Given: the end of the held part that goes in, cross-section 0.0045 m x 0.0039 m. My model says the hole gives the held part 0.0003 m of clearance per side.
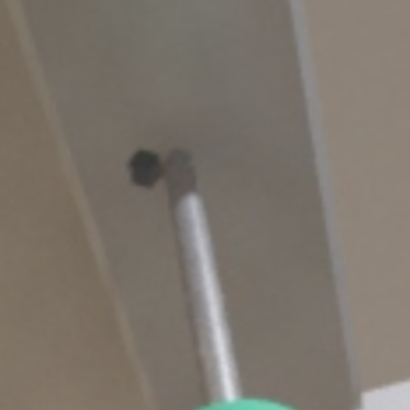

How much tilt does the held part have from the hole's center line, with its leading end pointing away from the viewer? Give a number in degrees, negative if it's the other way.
-5
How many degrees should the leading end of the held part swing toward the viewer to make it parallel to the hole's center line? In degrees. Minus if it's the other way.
-5
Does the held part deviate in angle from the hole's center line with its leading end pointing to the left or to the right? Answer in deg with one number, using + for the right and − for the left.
-1
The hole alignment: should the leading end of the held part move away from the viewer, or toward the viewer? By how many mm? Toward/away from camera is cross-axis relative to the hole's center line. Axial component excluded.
0 mm
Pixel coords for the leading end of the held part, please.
(177, 164)
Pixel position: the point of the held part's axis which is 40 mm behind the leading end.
(212, 344)
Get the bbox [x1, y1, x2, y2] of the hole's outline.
[127, 149, 163, 188]
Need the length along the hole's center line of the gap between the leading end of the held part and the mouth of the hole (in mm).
0 mm
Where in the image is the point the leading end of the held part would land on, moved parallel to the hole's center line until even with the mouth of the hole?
(177, 163)
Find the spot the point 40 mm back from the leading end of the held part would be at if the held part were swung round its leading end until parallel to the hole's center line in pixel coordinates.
(205, 318)
